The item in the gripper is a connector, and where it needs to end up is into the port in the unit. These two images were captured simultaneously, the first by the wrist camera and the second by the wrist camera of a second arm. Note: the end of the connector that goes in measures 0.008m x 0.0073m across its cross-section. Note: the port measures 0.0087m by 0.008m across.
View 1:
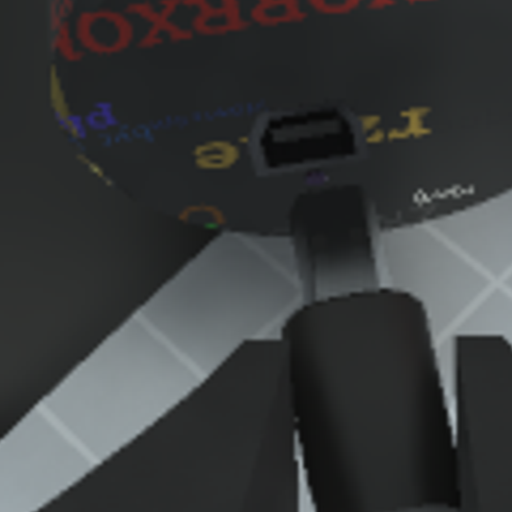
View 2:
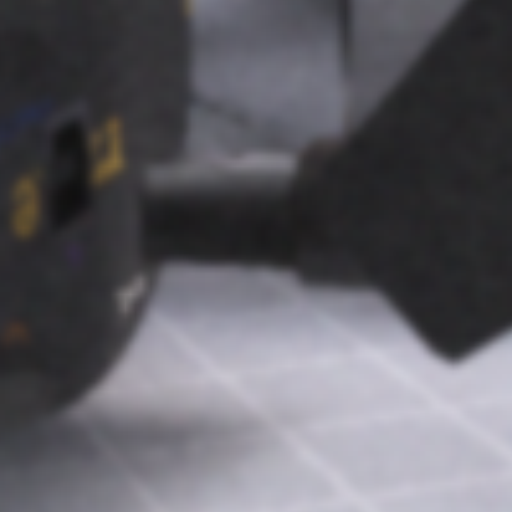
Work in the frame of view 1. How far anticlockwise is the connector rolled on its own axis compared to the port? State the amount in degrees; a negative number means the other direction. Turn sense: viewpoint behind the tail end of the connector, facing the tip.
-3
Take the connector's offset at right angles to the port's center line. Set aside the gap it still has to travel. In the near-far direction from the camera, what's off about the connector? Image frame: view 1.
It's too far from the camera.
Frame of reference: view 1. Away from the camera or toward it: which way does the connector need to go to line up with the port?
toward
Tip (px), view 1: (330, 208)
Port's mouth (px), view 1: (306, 137)
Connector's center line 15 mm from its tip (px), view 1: (358, 350)
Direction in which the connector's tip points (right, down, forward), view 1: [-0.20, -0.91, 0.36]
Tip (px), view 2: (155, 203)
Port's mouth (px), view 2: (68, 172)
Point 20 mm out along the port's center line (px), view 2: (320, 185)
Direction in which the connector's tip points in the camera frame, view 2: [-0.93, -0.04, 0.36]
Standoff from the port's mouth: 6.6 mm
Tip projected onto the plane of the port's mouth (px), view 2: (76, 199)
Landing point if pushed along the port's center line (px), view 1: (322, 150)
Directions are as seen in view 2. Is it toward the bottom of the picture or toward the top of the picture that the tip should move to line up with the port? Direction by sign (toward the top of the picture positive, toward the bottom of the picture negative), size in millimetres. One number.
2.1
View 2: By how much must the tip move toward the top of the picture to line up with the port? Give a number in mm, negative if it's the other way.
2.1
